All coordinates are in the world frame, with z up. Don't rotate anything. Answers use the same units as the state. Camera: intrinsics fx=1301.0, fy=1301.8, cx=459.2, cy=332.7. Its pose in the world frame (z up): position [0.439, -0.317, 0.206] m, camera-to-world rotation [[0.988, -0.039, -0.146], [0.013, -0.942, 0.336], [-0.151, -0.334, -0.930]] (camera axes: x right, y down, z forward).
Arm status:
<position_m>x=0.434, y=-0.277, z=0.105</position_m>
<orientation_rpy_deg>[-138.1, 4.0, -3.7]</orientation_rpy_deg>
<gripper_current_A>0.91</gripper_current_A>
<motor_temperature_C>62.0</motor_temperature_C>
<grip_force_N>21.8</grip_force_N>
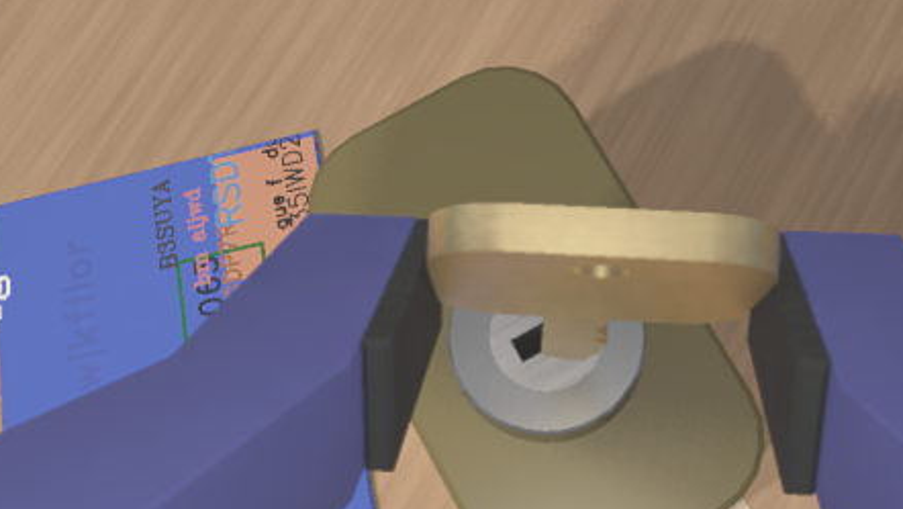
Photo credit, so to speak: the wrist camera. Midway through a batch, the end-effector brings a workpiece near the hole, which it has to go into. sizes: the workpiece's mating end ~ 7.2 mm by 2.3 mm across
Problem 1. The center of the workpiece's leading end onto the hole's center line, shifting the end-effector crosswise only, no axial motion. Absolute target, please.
x=0.431, y=-0.273, z=0.106
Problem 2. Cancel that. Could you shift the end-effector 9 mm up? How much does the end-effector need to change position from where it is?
x=0.000, y=0.000, z=0.009
